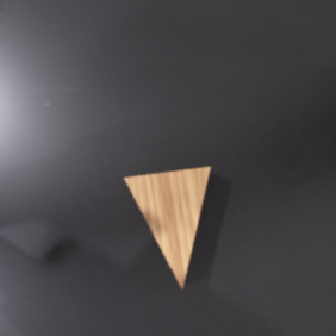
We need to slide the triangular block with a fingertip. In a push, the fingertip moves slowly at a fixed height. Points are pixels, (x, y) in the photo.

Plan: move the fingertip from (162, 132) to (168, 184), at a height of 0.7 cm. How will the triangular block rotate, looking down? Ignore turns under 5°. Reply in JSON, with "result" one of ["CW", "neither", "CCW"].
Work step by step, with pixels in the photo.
In the photo, it goes mostly down.
The center of mass is at (173, 211).
The push's line passes through the center of mass.
Pushing down, through the center of mass, slides it with almost no turn.
Answer: {"result": "neither"}
